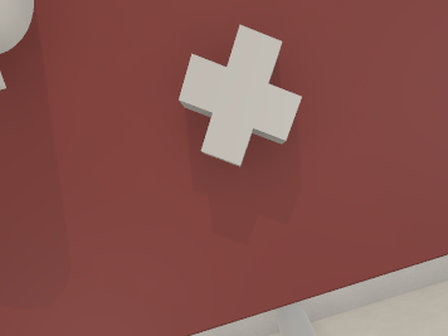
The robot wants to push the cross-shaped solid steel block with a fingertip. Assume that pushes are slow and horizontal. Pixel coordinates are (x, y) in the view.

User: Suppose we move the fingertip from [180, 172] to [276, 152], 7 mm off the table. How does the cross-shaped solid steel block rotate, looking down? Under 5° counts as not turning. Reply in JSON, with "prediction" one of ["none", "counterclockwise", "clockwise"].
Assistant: {"prediction": "counterclockwise"}

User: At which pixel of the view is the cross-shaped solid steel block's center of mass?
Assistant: [240, 102]
